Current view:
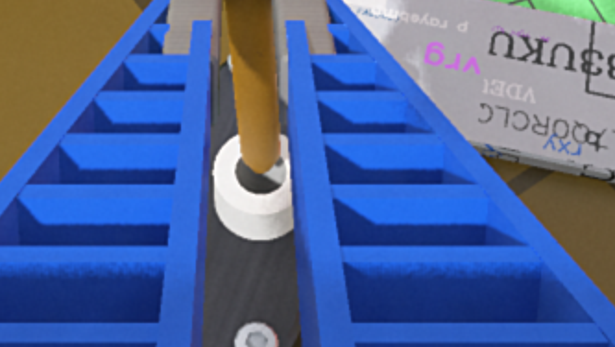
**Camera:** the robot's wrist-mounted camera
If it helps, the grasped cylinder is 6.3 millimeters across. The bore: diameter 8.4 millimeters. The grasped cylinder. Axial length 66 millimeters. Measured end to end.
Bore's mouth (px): (260, 171)
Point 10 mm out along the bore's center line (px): (261, 140)
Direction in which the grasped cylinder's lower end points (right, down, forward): [0.05, 0.59, 0.81]
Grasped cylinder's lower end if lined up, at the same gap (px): (261, 165)
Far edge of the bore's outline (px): (261, 148)
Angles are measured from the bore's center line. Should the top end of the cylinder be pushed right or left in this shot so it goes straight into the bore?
Right.
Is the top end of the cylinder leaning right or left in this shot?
Left.
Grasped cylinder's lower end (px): (261, 162)
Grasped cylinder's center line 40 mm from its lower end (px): (250, 19)
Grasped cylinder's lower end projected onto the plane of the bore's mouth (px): (261, 168)
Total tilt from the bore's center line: 3 deg
